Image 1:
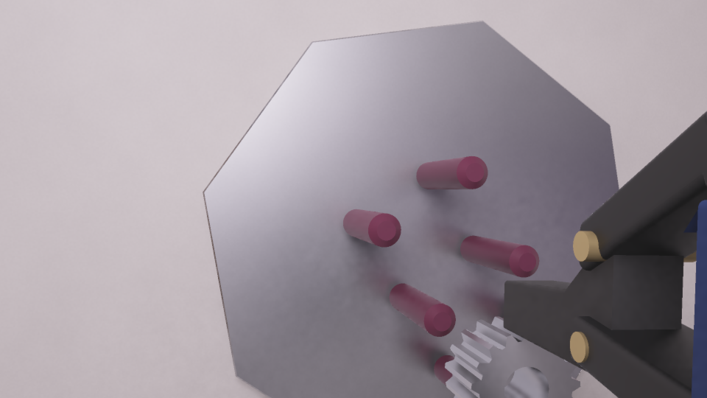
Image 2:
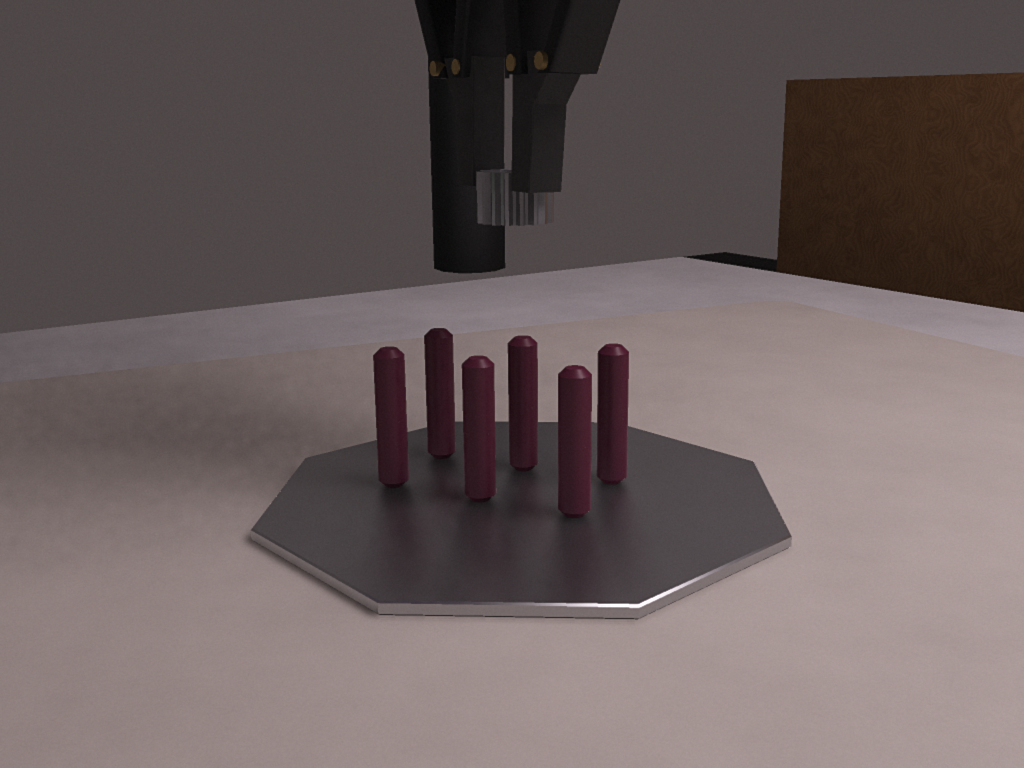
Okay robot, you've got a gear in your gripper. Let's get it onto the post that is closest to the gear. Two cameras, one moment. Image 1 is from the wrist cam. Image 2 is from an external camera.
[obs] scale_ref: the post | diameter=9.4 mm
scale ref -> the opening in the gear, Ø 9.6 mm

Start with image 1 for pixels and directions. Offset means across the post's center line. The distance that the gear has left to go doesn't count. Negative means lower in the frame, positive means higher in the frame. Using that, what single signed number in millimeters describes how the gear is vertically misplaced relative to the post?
-3.3 mm
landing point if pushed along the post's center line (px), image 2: (516, 335)
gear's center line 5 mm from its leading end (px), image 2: (515, 205)
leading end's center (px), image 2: (515, 221)
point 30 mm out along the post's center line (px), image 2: (521, 240)
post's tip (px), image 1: (442, 321)
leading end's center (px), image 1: (494, 369)
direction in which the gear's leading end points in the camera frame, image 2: [0.01, 0.97, 0.25]
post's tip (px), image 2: (522, 337)
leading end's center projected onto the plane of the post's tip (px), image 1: (442, 333)
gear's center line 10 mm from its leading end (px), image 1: (514, 382)

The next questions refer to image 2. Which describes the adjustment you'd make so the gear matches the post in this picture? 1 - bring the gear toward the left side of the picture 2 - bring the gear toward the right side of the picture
2

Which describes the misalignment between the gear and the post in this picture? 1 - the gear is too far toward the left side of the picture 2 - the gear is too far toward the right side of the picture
1

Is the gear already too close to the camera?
No

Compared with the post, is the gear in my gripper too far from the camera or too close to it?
It's too far from the camera.
